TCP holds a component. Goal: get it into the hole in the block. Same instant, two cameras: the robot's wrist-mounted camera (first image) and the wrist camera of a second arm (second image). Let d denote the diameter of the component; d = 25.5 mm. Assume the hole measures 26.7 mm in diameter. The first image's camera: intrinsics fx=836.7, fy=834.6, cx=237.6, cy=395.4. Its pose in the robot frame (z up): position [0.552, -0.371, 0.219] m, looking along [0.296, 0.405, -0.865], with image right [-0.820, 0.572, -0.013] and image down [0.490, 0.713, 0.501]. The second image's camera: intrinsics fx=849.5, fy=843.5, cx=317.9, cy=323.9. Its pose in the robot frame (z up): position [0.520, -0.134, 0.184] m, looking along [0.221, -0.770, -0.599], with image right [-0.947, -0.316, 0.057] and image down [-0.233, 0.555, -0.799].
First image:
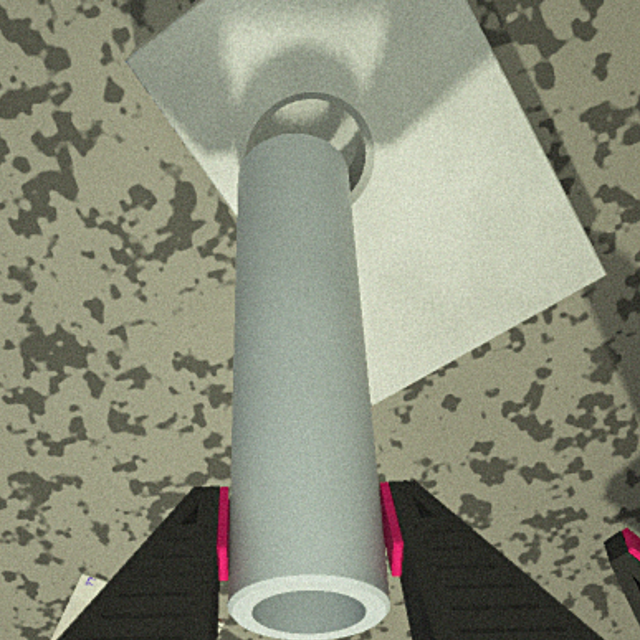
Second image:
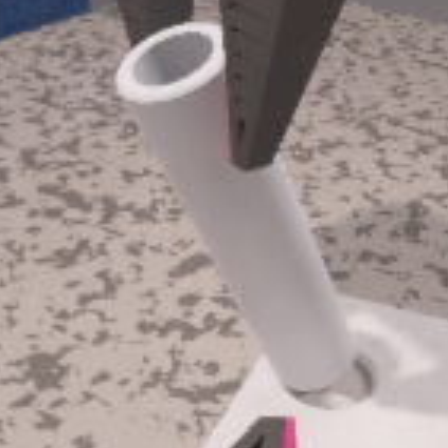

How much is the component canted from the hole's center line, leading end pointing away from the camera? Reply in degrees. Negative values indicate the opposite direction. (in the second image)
15

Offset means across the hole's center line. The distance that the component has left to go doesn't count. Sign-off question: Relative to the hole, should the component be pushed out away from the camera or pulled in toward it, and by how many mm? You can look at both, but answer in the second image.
In toward the camera, 1 mm

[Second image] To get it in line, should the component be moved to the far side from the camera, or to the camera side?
To the camera side, 1 mm.

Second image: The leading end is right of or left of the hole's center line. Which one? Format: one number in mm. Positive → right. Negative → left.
-5

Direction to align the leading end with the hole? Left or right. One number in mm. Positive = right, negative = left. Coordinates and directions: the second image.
5

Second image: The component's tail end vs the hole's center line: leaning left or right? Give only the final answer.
Left

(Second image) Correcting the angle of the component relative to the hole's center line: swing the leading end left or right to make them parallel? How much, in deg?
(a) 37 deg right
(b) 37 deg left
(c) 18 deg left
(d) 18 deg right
c
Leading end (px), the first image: (293, 180)
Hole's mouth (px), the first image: (309, 159)
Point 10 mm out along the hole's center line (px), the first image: (312, 171)
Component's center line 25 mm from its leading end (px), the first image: (295, 256)
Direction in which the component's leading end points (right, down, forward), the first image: [0.02, -0.81, 0.59]
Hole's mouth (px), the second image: (329, 375)
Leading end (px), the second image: (313, 354)
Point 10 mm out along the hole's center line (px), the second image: (331, 349)
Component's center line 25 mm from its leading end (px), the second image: (288, 302)
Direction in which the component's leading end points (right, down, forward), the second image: [0.27, 0.61, 0.75]
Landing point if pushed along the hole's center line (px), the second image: (312, 371)
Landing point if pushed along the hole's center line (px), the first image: (291, 172)

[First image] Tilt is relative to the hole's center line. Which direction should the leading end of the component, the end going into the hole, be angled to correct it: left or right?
left

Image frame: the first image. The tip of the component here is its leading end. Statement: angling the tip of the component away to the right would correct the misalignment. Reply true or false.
false
